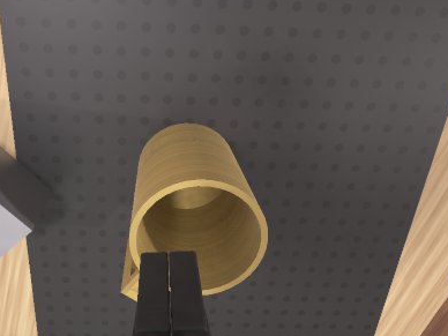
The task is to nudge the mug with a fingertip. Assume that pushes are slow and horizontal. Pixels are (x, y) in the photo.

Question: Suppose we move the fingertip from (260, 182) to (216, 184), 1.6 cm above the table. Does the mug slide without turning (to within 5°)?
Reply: Yes
